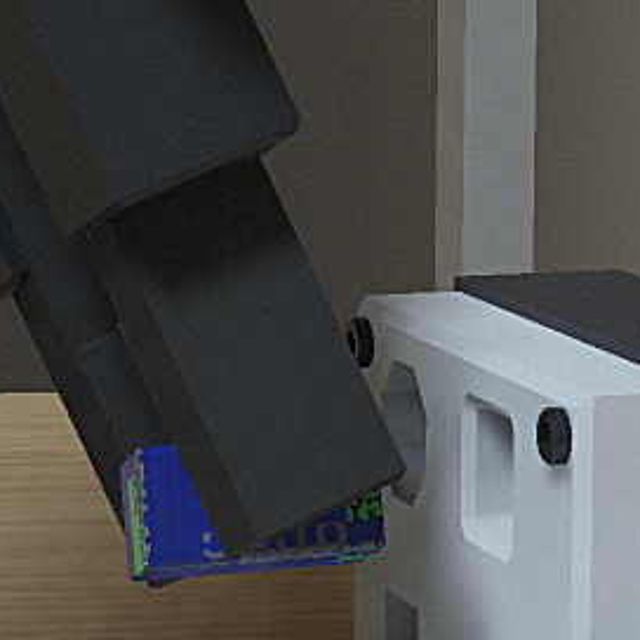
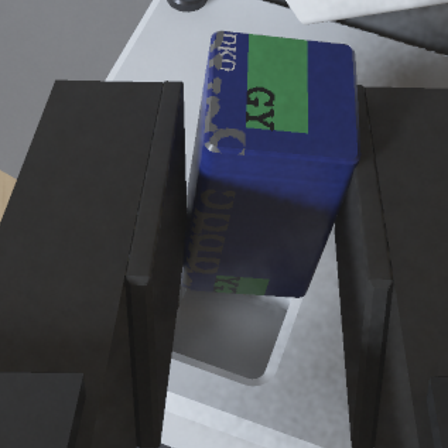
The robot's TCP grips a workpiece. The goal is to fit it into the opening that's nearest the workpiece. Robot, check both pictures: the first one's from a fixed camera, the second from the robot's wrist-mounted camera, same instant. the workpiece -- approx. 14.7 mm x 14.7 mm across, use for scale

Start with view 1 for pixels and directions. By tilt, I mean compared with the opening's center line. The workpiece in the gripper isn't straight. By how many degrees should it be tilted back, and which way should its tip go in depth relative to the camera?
5°, tip away from the camera
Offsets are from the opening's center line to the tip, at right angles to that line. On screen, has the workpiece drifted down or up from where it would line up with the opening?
Down
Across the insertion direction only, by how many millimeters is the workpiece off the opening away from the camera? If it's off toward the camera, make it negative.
+2 mm
